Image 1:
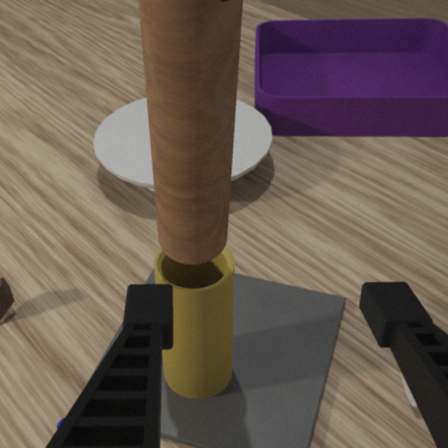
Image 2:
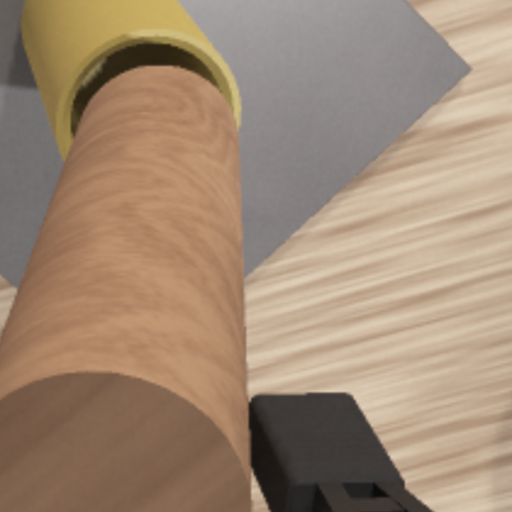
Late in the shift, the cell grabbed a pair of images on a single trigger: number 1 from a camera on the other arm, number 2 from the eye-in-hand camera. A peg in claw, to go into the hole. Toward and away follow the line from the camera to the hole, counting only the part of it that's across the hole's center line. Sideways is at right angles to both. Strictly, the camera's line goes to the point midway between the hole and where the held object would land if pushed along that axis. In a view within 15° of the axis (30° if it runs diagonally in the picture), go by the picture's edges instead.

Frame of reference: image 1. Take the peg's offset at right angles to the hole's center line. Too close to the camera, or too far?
Too close.

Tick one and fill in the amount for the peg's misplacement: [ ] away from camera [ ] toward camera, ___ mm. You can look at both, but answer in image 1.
Toward camera, 1 mm

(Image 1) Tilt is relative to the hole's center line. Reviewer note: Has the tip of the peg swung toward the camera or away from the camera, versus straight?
The tip has swung 13° away from the camera.

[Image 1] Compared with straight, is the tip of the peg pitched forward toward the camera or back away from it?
The tip is pitched back away from the camera.

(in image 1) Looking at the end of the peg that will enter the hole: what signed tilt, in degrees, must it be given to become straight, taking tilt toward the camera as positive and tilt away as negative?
13°
